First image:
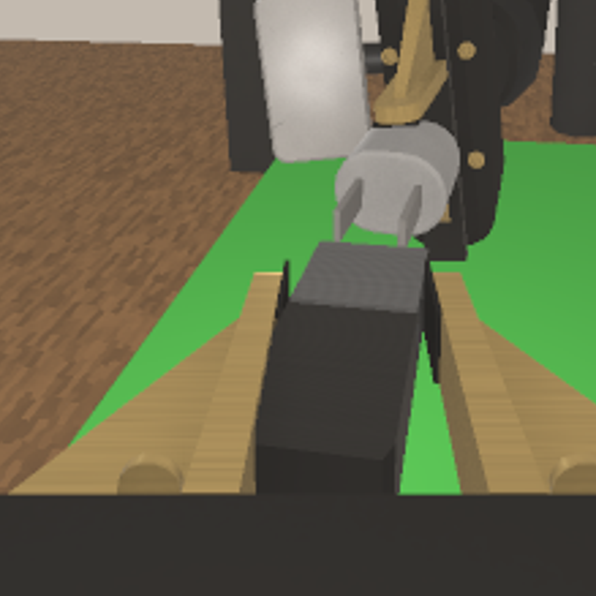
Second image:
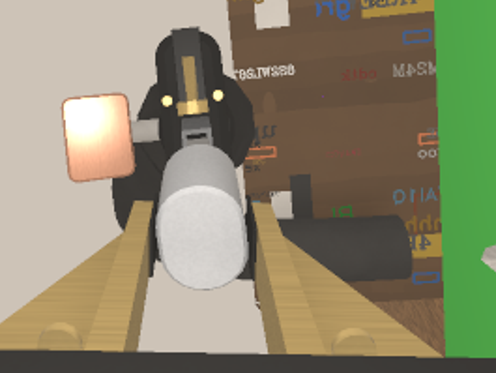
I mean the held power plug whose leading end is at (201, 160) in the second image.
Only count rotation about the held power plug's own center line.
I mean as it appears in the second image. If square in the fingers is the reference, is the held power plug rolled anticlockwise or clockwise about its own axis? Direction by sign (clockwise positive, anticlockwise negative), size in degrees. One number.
-8

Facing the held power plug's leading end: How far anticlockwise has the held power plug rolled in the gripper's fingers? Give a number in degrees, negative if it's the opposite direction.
-8

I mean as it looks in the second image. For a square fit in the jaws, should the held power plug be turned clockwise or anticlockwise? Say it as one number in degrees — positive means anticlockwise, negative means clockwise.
-8

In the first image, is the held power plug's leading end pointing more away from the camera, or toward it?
Toward

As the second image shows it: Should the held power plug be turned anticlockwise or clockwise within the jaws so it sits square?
Clockwise
